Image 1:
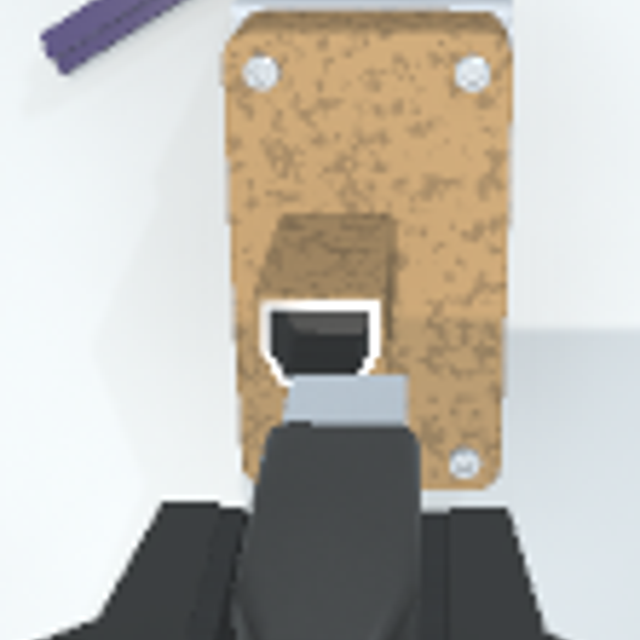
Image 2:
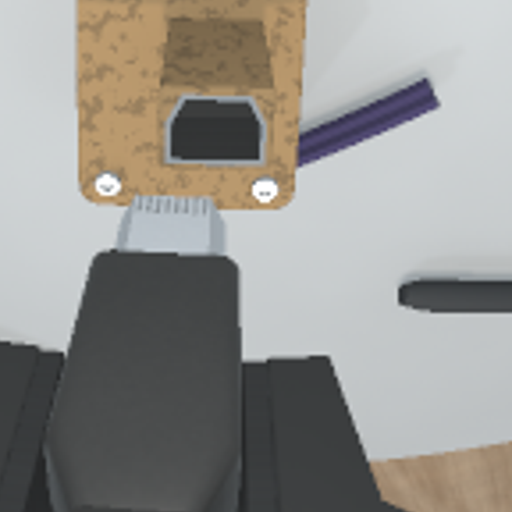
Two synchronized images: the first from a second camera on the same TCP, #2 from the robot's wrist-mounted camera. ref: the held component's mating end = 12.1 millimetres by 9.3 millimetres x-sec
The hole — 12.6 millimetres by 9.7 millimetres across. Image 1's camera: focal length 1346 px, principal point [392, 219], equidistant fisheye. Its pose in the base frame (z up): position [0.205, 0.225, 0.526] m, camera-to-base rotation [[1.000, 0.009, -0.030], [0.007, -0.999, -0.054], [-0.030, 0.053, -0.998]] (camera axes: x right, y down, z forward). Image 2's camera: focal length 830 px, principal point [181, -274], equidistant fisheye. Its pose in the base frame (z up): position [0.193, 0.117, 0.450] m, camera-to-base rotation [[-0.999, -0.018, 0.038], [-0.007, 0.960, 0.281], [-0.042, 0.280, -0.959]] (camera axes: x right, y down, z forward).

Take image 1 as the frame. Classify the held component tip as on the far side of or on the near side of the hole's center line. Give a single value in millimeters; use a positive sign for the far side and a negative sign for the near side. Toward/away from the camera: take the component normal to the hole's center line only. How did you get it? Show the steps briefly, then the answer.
Image 1: tip at [349, 412], hole at [320, 345]
Image 2: tip at [173, 227], hole at [215, 130]
Let g be the gap along the axis, d the offset away from image 1's camera, and s the offset to the right in image 1
s ≈ 4.5 mm
In image 1 it looks 6.4 mm out along the axis: 0.43 g + 0.9 d - 0.03 s = 6.4
In image 2 it looks 11.9 mm out along the axis: 0.46 g - 0.87 d - 0.17 s = 11.9
Solving: g = 21.7 mm, d = -3.1 mm
=> -3.1
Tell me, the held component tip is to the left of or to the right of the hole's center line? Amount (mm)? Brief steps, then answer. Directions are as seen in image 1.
Tip at [349, 412], hole at [320, 345]
Gap along the axis ≈ 21.6 mm
Pushed straight in, it lands at [360, 327]
Its miss has a component of 36.9 px right
Scale that way ≈ 8.24 px/mm
Offset = 36.9 / 8.24 = 4.5 mm
=> 4.5 mm right
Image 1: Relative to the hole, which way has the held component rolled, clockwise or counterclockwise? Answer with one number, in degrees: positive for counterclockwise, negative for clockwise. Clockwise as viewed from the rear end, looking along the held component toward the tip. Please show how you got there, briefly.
Across its tip, its midline runs from [293, 411] to [406, 412]
Matched to the hole, that would run from [293, 411] to [406, 412]
So it's rolled about 0°
=> 0
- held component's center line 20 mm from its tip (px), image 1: [339, 512]
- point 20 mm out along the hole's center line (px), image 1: [305, 423]
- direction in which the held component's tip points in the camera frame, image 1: [0.02, -0.34, 0.94]
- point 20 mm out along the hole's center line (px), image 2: [215, 205]
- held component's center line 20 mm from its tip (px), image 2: [160, 334]
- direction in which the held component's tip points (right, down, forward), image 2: [0.05, 0.01, 1.00]
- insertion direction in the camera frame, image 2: [0.04, 0.01, 1.00]
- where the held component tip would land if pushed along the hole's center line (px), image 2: [180, 144]
